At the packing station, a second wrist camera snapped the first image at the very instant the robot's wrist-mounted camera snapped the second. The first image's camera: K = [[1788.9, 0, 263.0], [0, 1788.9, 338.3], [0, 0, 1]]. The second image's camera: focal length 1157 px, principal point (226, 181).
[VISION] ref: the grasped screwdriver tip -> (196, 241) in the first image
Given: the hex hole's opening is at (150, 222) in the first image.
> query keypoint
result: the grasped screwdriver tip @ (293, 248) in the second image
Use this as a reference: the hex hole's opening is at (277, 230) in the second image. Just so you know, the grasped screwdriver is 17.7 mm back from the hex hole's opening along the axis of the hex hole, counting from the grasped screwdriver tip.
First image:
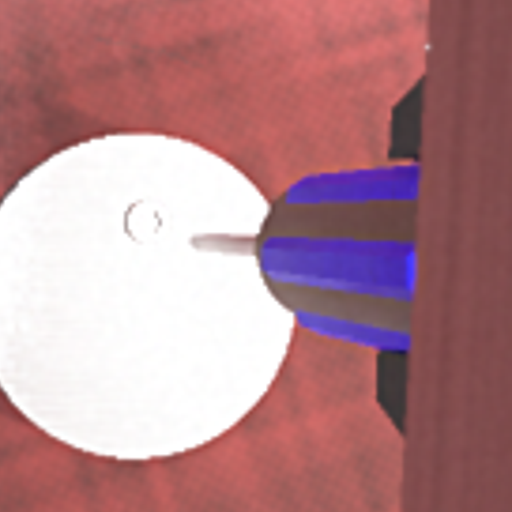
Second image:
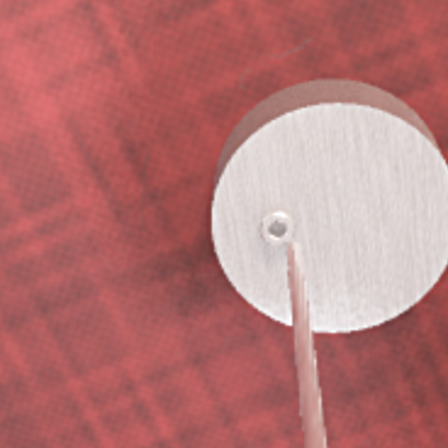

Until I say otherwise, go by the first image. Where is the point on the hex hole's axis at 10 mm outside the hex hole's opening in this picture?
(162, 221)
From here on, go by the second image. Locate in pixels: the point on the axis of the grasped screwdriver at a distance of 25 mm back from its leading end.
(300, 314)
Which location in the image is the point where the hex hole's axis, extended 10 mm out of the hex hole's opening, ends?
(278, 250)
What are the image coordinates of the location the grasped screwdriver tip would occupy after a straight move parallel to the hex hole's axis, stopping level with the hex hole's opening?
(290, 211)
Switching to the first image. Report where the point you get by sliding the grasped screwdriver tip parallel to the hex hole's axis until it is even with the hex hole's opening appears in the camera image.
(173, 241)
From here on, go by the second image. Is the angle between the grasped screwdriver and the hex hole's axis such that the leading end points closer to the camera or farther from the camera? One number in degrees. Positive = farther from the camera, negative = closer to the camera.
-2
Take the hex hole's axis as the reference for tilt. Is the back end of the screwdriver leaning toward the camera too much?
No
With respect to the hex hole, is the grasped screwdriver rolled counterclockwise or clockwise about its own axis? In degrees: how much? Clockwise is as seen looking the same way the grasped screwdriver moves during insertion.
Can't tell exactly from this view: probably between 29° clockwise and 12° counterclockwise. A closer look or another angle would help.
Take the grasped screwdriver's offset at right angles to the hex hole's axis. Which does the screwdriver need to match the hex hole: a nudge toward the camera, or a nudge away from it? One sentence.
It needs a nudge away from the camera.
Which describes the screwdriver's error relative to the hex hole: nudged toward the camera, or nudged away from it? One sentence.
It's nudged toward the camera.
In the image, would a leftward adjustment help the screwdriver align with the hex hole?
Yes
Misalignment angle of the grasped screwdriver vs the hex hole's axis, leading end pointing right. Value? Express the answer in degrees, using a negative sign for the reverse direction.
-1
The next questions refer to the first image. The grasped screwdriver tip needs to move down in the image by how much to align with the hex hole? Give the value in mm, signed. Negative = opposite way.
-3.0
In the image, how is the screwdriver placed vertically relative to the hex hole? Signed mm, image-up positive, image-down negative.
-3.0 mm
